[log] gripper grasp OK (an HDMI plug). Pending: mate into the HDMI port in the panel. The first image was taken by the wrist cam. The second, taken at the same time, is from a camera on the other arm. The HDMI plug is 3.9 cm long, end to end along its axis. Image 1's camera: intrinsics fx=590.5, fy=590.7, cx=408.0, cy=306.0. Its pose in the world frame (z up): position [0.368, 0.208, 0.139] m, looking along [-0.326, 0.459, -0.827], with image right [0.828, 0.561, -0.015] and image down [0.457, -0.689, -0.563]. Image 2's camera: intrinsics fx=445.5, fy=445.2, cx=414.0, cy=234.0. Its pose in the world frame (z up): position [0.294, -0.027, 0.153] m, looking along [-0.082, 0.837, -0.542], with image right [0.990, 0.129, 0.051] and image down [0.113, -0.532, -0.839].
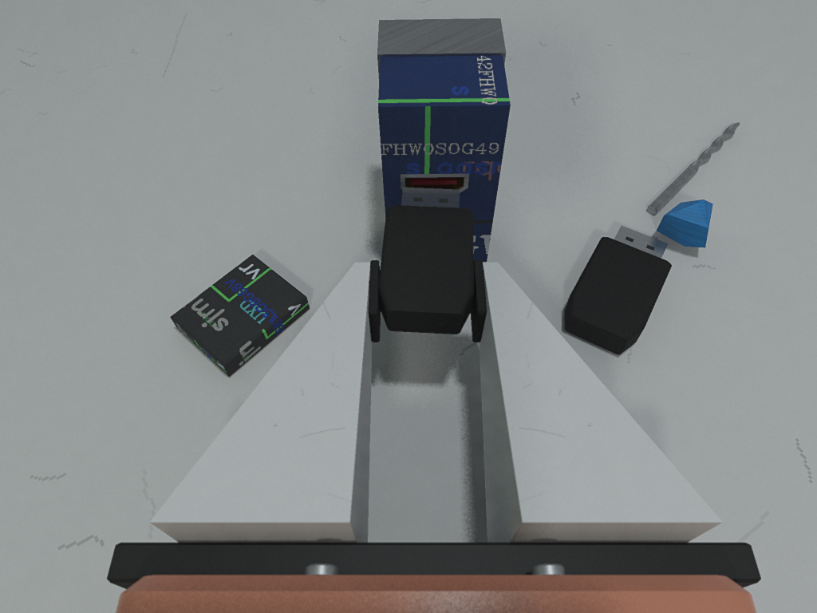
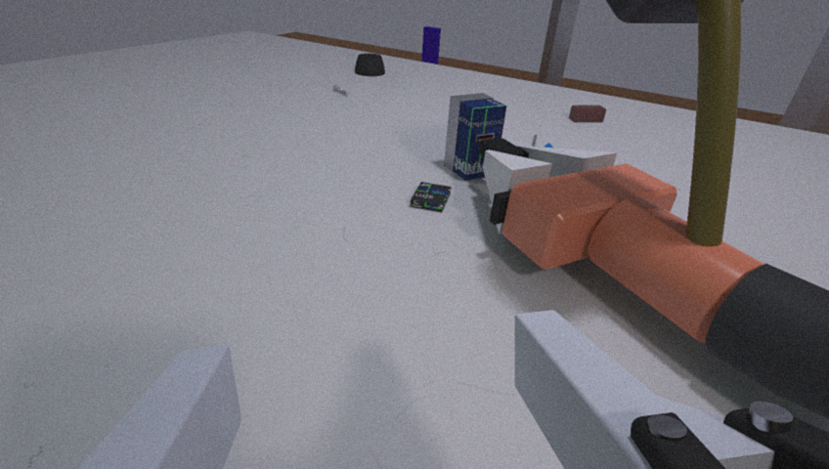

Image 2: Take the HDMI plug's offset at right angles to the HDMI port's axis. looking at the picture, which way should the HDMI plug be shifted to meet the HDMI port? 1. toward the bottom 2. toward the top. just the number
2
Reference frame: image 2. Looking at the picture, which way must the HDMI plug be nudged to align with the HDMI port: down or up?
Up
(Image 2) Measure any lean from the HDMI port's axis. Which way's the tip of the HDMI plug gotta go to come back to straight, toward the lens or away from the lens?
Toward
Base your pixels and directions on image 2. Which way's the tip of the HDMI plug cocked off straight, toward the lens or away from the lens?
Away
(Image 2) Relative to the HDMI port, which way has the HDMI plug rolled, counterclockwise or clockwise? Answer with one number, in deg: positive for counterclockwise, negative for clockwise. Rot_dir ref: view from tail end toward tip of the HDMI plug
-1
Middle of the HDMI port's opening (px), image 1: [434, 185]
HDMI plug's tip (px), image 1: [430, 194]
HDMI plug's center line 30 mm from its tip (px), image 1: [425, 290]
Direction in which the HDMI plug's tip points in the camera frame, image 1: [0.06, -0.82, 0.57]
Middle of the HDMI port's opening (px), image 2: [484, 138]
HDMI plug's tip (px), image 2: [484, 141]
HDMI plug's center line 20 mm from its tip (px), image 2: [499, 150]
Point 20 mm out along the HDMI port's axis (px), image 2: [500, 148]
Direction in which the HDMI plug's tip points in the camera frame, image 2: [-0.40, -0.50, 0.77]
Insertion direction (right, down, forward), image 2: [-0.45, -0.50, 0.74]
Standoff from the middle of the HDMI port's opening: 1.8 mm
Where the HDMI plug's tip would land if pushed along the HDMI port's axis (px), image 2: [483, 140]
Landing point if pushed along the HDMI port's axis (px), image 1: [430, 189]
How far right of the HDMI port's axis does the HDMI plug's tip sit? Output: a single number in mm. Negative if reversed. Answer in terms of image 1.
-1.0
